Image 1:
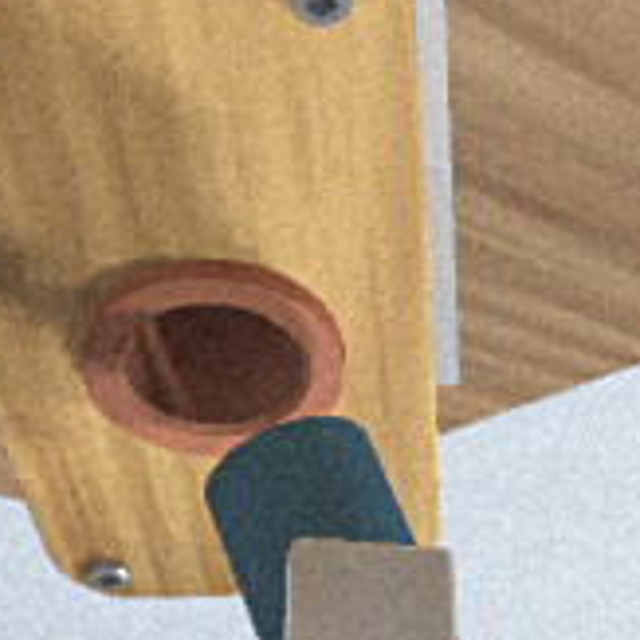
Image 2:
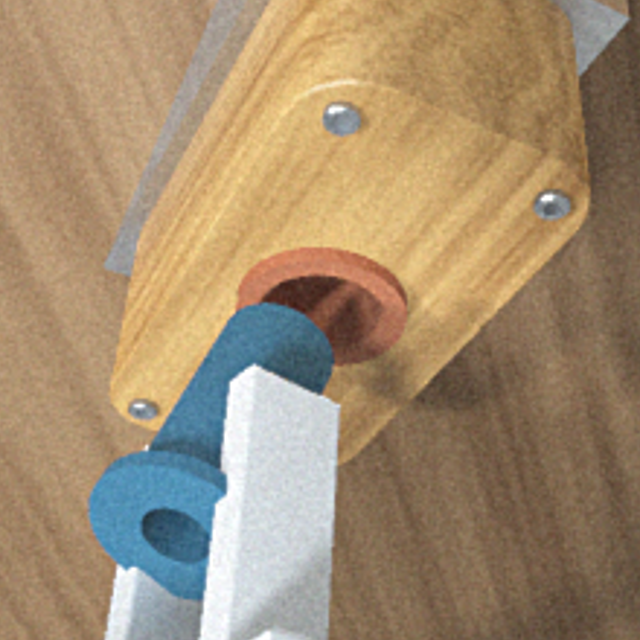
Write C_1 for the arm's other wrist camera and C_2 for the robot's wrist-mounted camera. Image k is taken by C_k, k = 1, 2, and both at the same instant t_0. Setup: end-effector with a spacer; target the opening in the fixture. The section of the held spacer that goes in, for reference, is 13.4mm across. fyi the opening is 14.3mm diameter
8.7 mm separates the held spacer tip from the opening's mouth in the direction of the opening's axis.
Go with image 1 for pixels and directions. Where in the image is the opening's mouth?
[212, 373]

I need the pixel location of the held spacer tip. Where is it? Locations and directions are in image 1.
[287, 471]

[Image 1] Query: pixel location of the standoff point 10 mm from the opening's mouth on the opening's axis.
[206, 473]

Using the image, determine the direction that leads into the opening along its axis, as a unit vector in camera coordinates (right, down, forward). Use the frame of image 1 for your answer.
[0.02, -0.82, 0.57]

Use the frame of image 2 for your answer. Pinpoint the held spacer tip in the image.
[277, 351]

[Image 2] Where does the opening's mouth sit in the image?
[321, 316]

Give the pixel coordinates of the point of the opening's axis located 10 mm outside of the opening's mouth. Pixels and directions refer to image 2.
[317, 383]

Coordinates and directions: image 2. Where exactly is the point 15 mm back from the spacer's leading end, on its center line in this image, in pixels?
[231, 435]

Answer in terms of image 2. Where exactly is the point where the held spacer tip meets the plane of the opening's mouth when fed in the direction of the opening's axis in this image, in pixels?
[283, 292]

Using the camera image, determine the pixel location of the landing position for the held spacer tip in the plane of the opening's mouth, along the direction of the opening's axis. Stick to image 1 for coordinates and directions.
[289, 385]

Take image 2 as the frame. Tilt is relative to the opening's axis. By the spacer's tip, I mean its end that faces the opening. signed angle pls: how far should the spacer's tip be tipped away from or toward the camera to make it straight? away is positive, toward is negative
-14°

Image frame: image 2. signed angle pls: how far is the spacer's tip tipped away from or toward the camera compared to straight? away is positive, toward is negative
+14°

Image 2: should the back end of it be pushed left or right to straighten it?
right

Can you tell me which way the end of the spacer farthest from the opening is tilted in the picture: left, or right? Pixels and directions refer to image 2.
Left

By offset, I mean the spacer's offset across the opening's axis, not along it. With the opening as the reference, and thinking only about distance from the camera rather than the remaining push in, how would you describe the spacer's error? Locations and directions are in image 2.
Closer to the camera than the target

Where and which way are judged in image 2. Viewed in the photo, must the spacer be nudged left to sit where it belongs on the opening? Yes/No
No

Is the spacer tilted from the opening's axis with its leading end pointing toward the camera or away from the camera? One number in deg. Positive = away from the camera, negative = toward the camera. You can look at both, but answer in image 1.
-4

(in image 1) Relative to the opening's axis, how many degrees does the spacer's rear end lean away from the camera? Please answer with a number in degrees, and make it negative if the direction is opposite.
4
